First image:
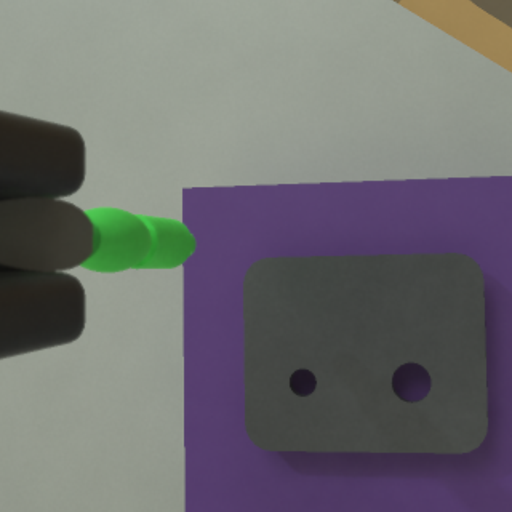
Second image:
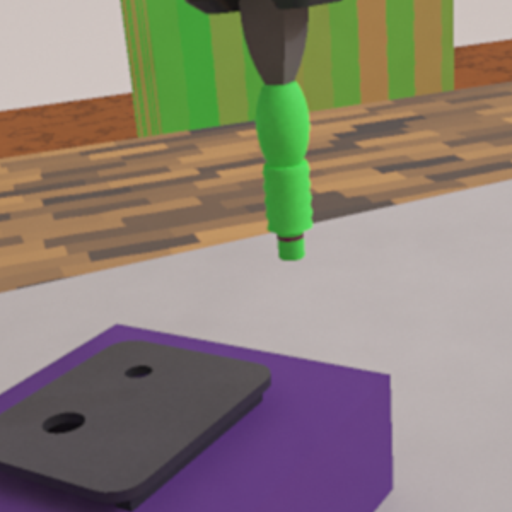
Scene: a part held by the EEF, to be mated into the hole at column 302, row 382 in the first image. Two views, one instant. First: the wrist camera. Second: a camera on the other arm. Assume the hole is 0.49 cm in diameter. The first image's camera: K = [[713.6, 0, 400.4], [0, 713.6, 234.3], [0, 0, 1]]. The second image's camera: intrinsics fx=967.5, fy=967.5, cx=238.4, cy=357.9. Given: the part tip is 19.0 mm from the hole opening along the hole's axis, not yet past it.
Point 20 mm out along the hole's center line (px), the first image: [266, 405]
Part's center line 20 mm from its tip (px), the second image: [283, 132]

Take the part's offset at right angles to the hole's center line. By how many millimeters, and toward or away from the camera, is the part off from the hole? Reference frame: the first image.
8.2 mm away from the camera.
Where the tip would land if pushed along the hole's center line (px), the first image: [228, 247]
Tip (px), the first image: [183, 244]
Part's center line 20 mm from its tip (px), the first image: [114, 240]

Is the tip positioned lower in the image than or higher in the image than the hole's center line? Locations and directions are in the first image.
Higher
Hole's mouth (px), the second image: [138, 371]
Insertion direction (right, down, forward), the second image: [0.09, 0.90, 0.43]
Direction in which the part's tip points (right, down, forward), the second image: [0.09, 0.90, 0.43]
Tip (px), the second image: [291, 256]
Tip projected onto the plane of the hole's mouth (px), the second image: [299, 363]
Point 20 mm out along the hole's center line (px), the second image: [122, 262]

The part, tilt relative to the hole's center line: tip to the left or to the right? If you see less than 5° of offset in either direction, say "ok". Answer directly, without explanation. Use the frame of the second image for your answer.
ok
